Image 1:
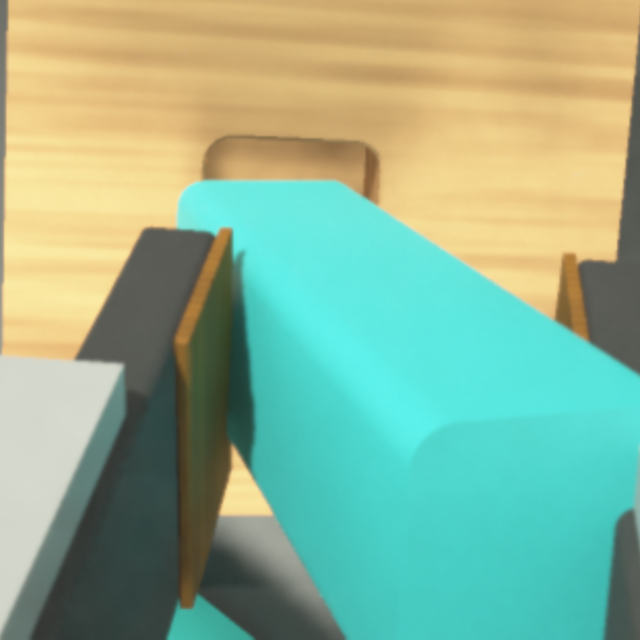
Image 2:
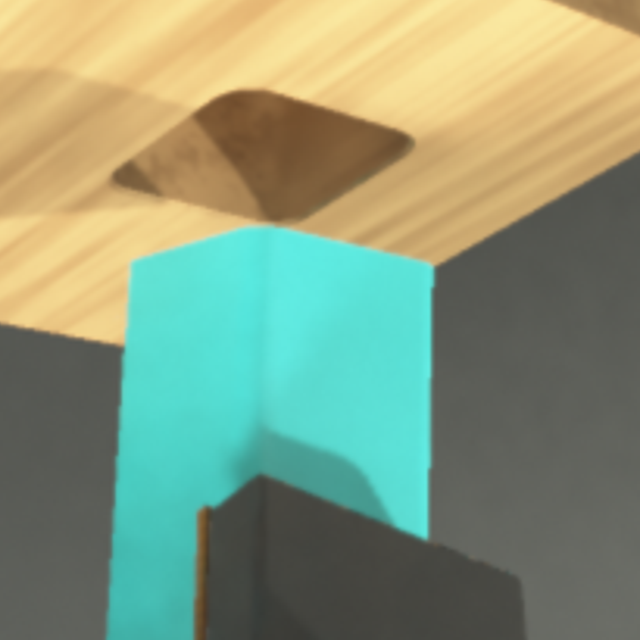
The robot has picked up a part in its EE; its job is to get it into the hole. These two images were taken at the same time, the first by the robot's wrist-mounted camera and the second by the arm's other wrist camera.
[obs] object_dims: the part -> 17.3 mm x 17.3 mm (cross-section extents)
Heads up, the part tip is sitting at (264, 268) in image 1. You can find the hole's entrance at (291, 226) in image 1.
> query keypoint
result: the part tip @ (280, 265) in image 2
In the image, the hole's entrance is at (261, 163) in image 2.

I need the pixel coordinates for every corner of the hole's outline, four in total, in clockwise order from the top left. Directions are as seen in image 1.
(206, 137), (382, 145), (371, 311), (199, 307)

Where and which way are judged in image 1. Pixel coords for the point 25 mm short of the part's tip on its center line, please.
(344, 351)

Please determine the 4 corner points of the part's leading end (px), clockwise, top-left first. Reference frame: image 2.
(117, 264), (259, 222), (445, 266), (298, 301)

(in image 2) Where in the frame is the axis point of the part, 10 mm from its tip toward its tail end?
(275, 399)

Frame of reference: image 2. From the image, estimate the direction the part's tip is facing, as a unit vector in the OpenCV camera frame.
[0.02, -0.96, 0.27]

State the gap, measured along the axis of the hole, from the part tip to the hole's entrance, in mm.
10.3

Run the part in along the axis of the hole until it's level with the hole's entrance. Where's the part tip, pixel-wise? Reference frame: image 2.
(267, 142)

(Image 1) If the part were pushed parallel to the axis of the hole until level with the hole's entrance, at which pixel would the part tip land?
(261, 241)

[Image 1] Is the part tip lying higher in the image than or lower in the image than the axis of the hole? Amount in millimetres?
1.5 mm lower

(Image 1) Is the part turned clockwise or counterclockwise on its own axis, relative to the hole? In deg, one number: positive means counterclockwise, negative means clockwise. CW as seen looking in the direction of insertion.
0.0

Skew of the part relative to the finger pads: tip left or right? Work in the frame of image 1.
Left

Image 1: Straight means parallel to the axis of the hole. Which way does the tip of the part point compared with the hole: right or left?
Left

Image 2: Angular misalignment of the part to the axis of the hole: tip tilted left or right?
Right
